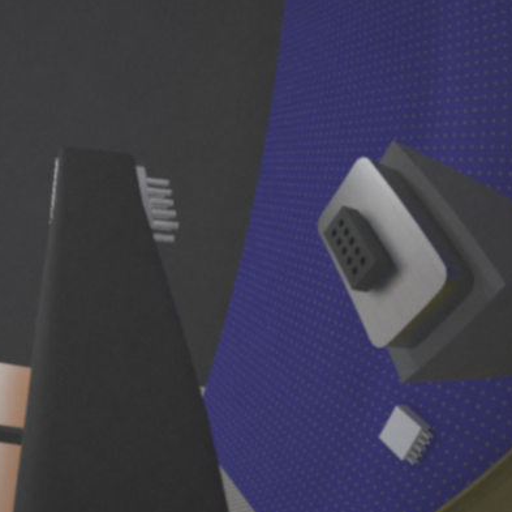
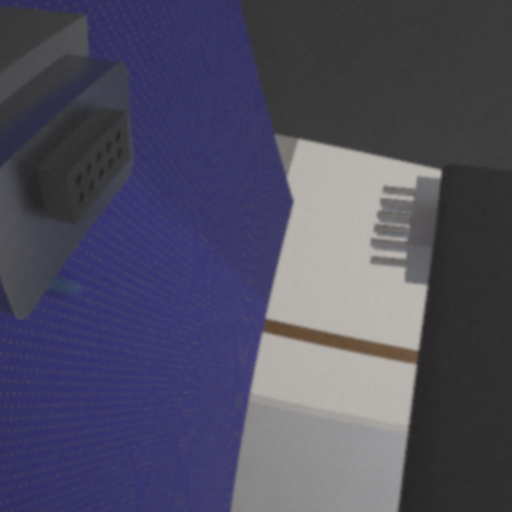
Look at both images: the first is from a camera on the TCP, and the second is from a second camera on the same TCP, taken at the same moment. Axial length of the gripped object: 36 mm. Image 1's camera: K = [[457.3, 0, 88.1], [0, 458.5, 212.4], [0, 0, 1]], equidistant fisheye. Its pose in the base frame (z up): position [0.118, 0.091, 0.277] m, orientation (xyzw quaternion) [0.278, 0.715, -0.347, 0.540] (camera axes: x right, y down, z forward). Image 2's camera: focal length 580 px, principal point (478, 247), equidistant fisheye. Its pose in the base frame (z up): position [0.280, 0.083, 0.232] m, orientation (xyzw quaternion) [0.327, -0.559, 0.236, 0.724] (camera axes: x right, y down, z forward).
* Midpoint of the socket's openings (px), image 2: (101, 165)
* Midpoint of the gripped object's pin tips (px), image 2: (376, 223)
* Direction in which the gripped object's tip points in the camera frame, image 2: [-0.99, -0.10, -0.08]
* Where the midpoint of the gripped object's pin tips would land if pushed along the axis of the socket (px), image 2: (99, 163)
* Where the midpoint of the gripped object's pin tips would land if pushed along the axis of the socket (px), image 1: (346, 249)
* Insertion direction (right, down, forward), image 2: [-0.96, -0.21, -0.16]
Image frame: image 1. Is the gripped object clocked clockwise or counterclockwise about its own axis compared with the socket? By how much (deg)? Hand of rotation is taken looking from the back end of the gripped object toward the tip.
0.0 degrees
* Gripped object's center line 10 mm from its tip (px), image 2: (419, 227)
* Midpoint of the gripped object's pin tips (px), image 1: (170, 209)
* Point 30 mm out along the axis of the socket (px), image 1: (286, 231)
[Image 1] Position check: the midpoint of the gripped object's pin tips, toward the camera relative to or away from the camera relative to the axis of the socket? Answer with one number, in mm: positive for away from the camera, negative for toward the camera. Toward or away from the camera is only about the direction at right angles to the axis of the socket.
0.3
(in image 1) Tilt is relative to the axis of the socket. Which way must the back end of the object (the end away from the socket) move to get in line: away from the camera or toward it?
Toward it
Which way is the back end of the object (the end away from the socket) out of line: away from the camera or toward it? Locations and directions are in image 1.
Away from the camera
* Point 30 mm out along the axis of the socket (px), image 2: (204, 188)
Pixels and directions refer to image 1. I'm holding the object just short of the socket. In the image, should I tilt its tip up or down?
Down
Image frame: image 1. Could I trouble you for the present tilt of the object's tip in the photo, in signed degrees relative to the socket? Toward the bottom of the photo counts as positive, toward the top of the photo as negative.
-6.2°
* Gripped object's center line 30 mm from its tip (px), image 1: (72, 199)
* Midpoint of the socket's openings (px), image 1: (347, 246)
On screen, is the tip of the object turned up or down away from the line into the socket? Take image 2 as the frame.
down
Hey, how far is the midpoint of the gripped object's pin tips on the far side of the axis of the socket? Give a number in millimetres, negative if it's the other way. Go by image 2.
-1.1
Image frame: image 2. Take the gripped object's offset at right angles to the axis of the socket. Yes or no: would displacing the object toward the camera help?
No
